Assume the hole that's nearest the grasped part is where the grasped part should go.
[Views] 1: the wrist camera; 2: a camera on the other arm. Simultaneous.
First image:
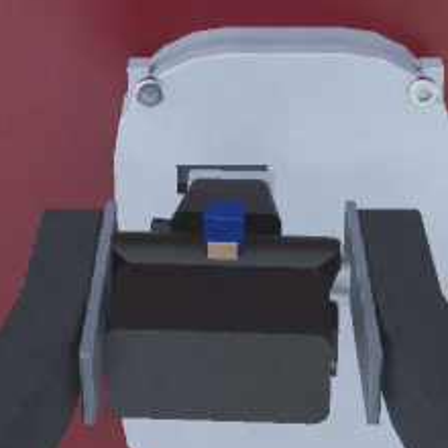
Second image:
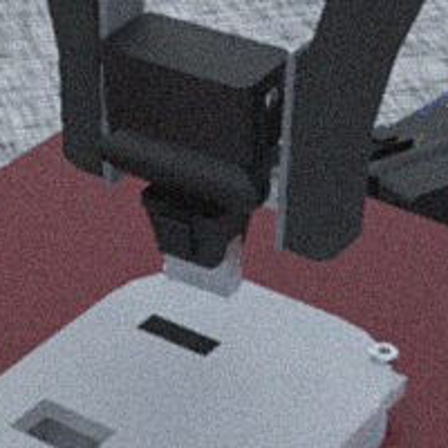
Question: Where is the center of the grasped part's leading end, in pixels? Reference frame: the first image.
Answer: [232, 181]
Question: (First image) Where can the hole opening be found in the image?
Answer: [222, 179]
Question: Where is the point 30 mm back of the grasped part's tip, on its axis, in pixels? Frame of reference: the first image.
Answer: [220, 331]
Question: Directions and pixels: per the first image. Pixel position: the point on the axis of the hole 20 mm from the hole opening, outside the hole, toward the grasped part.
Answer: [221, 258]
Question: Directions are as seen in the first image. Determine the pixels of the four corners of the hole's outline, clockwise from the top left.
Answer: [176, 164], [267, 164], [267, 194], [177, 194]
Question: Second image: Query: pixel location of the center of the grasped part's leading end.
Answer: [203, 282]
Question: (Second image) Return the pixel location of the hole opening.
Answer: [178, 335]
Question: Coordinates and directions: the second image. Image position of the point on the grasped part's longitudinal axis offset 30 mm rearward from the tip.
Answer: [195, 98]
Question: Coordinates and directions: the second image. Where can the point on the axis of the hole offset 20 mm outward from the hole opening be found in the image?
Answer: [182, 219]
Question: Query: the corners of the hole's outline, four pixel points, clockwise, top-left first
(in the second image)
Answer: [135, 327], [153, 313], [222, 342], [204, 357]
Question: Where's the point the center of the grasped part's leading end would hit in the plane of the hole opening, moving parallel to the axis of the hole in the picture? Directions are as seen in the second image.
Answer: [201, 325]
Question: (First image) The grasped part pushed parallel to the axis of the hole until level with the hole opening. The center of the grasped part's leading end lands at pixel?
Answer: [232, 153]
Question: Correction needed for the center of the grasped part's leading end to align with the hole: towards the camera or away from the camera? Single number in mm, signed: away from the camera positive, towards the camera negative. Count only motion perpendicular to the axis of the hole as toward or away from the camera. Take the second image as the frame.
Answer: -2.8
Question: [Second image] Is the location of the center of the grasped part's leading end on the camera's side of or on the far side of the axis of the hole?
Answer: far side
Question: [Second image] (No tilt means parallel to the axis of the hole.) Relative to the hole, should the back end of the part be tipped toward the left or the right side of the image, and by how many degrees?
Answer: Toward the right side, 4 degrees
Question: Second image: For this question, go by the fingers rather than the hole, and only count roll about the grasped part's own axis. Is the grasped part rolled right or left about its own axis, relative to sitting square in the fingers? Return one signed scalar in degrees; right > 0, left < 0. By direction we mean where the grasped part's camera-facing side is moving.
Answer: 0
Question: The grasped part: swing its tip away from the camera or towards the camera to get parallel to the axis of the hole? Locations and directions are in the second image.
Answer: towards
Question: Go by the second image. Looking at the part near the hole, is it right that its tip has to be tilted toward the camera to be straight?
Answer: Yes
